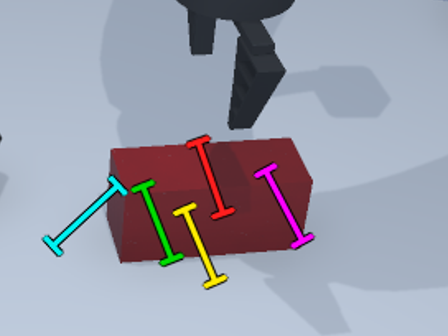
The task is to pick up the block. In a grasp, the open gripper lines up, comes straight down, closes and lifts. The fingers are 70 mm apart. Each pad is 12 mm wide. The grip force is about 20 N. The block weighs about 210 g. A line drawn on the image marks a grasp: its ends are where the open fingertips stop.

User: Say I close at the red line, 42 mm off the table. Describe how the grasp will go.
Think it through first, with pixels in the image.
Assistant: Open fingertips: (198, 141) and (223, 213)
Way in: clear.
The fingers overlap it by 7 mm from their tips.
Width at the pads: 44 mm
Once gripped, the pads press on it head-on.
Weight: about 210 g
Center of mass: (206, 199), 2 mm horizontally from the middle of where it's gripped
The pads can hold that.
Answer: It's held firmly, and lifts cleanly.
